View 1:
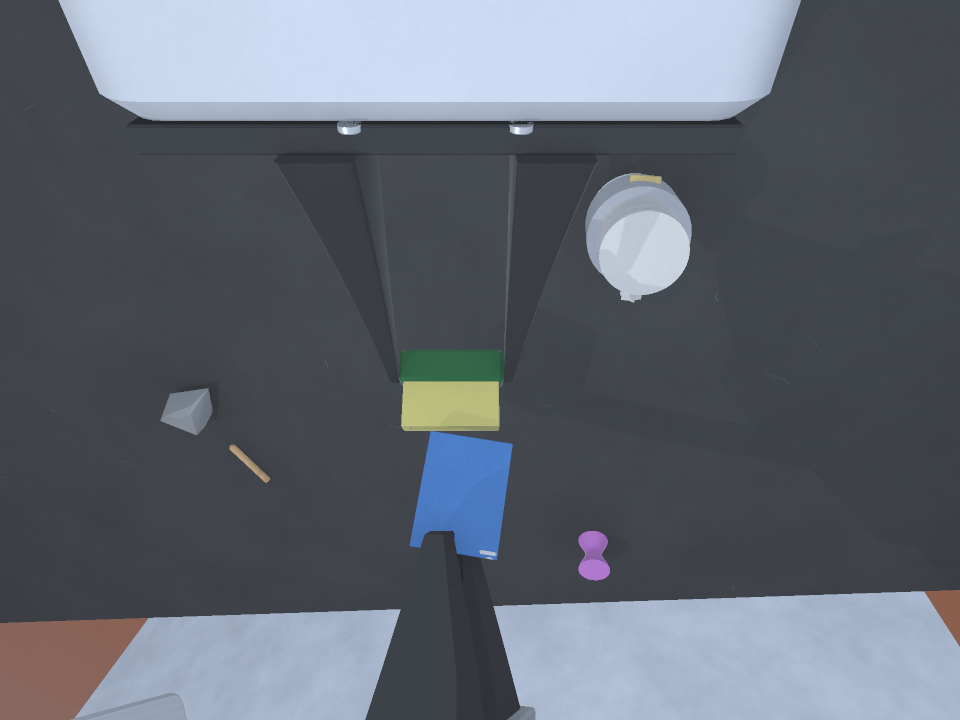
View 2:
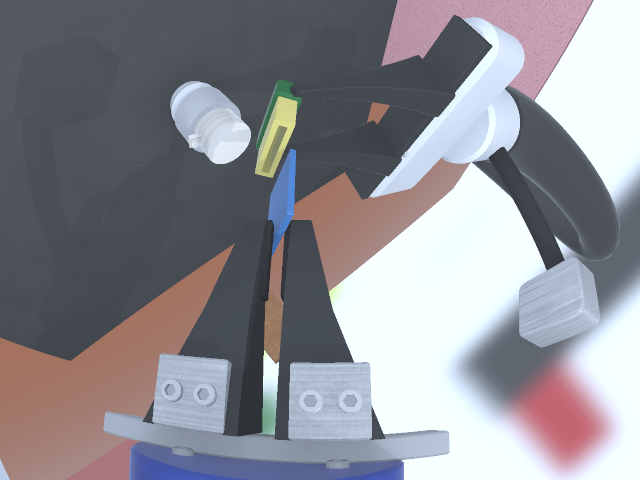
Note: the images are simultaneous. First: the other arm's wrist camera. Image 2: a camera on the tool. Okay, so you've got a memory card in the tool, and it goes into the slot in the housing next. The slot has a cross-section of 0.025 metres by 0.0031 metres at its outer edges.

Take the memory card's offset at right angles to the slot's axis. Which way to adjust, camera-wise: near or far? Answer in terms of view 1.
Far.

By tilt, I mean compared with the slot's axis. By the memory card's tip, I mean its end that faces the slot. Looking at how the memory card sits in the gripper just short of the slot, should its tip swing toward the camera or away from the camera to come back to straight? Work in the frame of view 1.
Its tip should swing 2° away from the camera.

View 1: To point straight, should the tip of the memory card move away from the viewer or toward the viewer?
away
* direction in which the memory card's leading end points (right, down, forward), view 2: [-0.03, -0.77, 0.64]
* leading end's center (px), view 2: (282, 173)
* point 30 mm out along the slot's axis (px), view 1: (449, 532)

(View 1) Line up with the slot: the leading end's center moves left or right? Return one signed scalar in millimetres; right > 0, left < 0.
-6.2
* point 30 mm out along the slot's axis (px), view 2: (264, 218)
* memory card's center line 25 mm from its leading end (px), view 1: (457, 526)

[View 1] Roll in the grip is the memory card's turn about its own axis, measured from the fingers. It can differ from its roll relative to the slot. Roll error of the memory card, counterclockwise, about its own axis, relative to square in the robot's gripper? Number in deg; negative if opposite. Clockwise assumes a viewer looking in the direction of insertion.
-24
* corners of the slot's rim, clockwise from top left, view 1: (409, 427), (492, 427), (491, 429), (410, 429)
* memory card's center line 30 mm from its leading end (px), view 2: (278, 234)

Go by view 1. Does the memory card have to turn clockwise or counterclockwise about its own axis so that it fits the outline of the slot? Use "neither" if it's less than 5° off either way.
neither
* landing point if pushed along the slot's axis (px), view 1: (471, 424)
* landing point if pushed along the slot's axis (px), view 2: (283, 165)
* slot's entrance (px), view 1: (450, 428)
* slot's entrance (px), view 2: (273, 150)
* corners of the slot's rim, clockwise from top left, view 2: (278, 125), (287, 127), (268, 173), (261, 171)
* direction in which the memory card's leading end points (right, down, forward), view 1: [0.15, -0.94, 0.30]

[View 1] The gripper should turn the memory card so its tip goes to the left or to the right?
So the tip goes to the left.

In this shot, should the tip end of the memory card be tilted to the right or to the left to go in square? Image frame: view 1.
It should be tilted to the left.
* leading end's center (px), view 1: (471, 437)

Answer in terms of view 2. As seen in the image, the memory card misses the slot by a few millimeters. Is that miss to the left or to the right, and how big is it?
To the right, 4.4 mm
